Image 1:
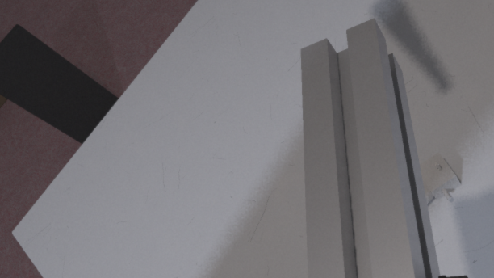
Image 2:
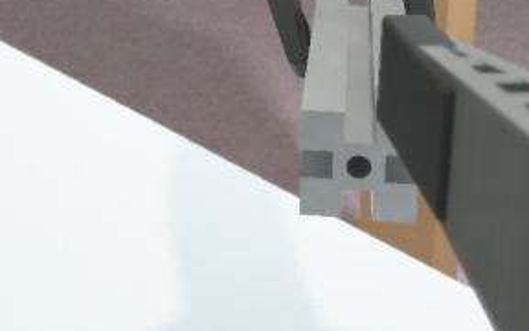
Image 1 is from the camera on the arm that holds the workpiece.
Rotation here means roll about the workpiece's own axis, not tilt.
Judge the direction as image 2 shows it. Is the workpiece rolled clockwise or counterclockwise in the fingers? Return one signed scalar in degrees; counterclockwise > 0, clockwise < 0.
-20
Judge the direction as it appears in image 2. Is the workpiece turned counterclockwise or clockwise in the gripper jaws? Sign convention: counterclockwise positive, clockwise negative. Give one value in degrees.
-20
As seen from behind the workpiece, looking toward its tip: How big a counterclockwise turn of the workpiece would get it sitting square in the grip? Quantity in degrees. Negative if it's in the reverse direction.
-20
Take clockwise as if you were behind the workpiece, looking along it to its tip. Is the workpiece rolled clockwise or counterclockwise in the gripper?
counterclockwise
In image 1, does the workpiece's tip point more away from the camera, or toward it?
away
